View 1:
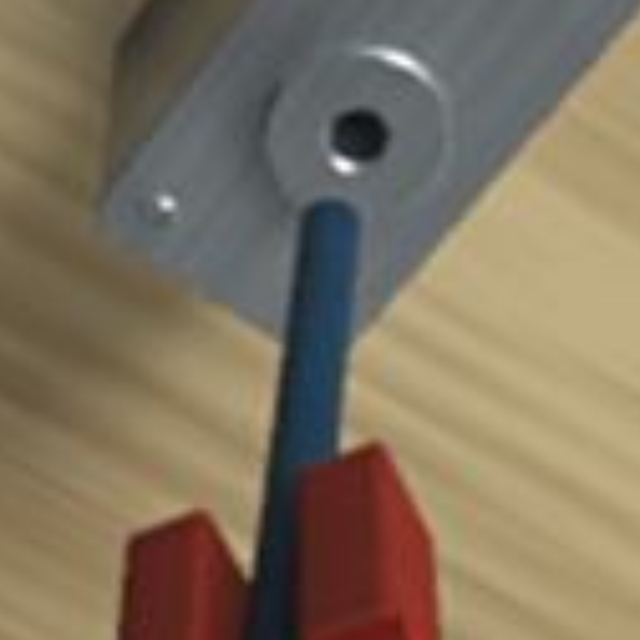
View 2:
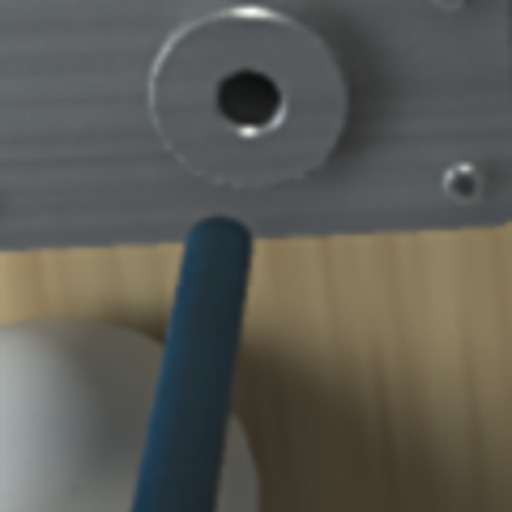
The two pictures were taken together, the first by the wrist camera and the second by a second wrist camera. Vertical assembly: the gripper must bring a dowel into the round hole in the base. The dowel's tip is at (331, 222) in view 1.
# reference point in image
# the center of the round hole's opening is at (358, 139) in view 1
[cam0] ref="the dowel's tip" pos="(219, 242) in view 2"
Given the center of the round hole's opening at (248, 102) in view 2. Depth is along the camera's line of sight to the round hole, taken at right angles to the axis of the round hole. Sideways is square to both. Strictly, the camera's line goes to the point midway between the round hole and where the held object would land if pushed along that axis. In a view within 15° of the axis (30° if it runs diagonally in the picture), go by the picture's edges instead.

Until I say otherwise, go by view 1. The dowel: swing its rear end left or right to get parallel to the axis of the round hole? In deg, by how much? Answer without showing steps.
Right, 5°

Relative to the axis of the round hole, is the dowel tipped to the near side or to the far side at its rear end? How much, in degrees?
Far side, 3°

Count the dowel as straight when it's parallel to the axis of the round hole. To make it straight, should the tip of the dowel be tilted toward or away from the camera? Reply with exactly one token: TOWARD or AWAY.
AWAY

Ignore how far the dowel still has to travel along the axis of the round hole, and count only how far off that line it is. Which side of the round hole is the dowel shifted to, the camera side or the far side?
The camera side, 1.4 mm.
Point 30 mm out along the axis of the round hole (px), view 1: (369, 288)
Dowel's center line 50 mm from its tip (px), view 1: (289, 565)
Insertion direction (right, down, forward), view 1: [0.01, -0.62, 0.79]
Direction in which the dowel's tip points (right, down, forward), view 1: [0.10, -0.66, 0.74]
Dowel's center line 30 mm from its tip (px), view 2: (180, 471)
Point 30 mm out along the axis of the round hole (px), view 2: (178, 274)
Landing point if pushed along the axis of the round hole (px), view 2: (261, 132)
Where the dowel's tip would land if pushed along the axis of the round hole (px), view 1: (326, 128)
